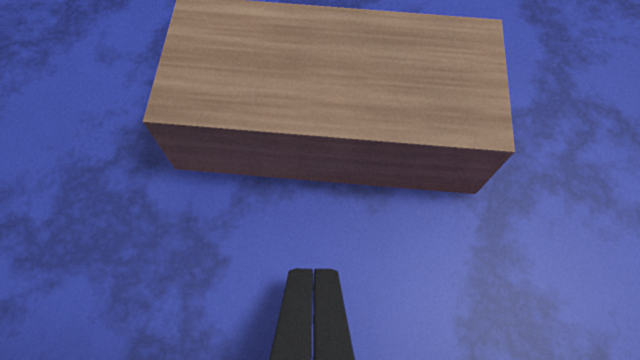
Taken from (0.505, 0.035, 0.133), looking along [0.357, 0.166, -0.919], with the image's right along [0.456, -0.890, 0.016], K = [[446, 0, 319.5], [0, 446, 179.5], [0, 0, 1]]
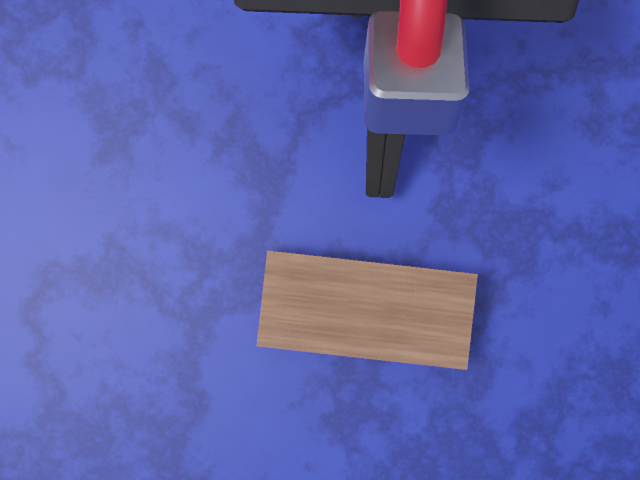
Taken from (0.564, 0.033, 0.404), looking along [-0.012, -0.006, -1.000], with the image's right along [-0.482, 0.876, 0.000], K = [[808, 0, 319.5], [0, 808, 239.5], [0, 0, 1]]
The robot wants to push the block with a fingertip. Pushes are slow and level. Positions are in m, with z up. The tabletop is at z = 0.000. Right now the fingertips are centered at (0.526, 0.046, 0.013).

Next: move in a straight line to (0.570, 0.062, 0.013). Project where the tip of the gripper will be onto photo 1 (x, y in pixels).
(330, 124)

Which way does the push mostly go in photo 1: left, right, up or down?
up

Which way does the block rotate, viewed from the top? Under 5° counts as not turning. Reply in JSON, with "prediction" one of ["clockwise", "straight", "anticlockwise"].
{"prediction": "straight"}
